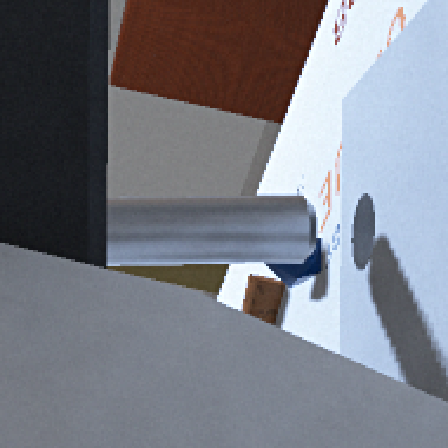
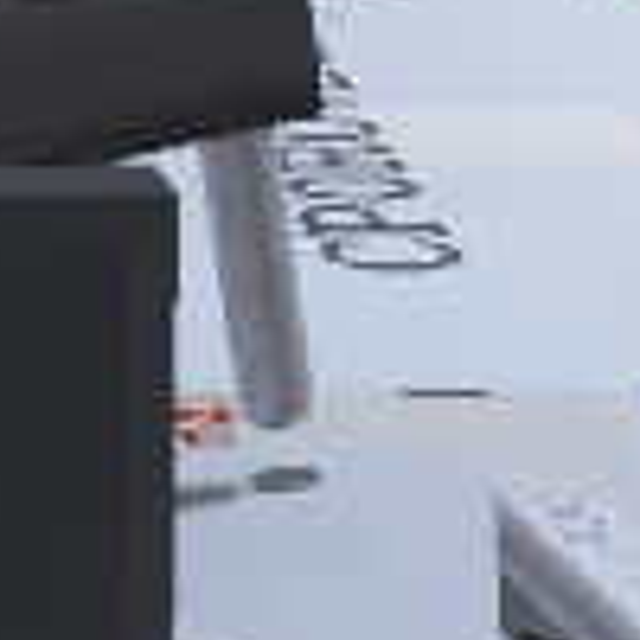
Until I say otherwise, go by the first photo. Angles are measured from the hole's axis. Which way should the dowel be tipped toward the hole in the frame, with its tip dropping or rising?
dropping

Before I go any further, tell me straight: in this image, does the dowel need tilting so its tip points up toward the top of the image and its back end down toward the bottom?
No

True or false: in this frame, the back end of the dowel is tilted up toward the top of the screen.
False
